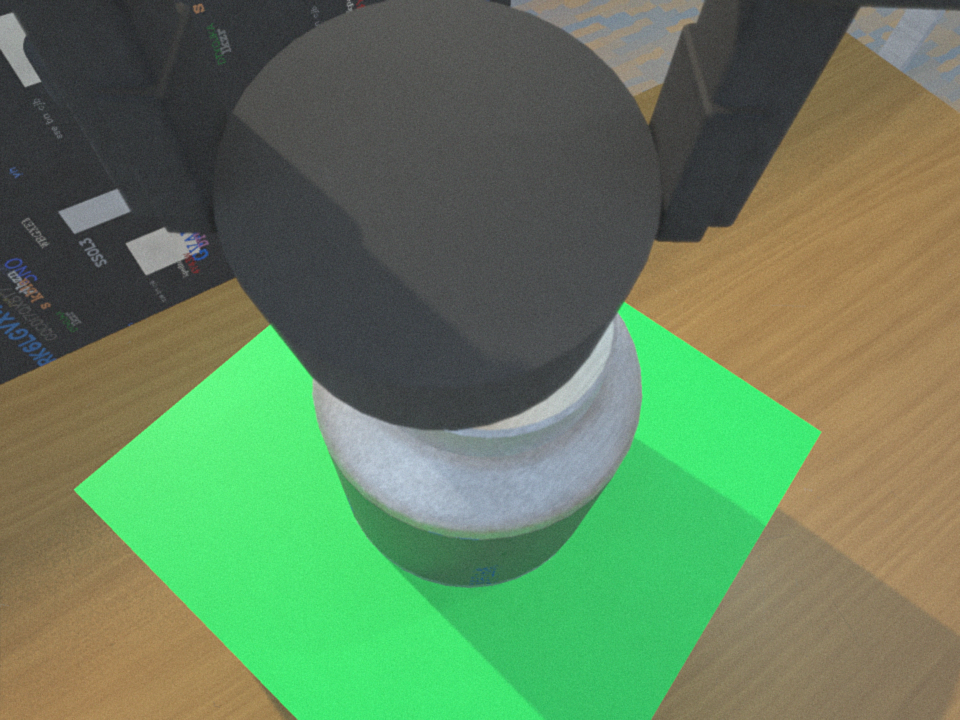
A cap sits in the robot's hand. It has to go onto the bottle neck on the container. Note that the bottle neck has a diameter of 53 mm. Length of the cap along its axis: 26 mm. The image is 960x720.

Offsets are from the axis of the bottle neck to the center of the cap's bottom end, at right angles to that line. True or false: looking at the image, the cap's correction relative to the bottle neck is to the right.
True
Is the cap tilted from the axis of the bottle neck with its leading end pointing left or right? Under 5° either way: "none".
none
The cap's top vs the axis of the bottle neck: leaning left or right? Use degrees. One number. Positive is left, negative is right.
1
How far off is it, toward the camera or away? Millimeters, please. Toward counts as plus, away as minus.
+3.7 mm
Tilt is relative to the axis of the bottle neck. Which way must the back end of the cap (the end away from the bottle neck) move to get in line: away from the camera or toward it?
Away from the camera
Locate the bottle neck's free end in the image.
[486, 311]
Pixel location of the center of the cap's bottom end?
[444, 261]
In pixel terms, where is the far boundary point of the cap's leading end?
[455, 116]
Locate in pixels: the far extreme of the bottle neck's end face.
[491, 213]
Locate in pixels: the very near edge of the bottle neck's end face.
[480, 429]
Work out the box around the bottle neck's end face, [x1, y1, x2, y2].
[357, 213, 613, 429]
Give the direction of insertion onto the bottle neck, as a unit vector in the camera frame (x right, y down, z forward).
[-0.06, 0.49, 0.87]
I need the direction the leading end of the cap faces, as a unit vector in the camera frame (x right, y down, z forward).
[-0.03, 0.30, 0.95]
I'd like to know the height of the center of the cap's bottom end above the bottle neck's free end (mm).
19.9 mm
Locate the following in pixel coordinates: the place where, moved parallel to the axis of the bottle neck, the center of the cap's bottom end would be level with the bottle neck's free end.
[443, 324]
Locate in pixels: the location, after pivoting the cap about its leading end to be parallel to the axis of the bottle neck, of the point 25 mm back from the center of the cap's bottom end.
[445, 147]
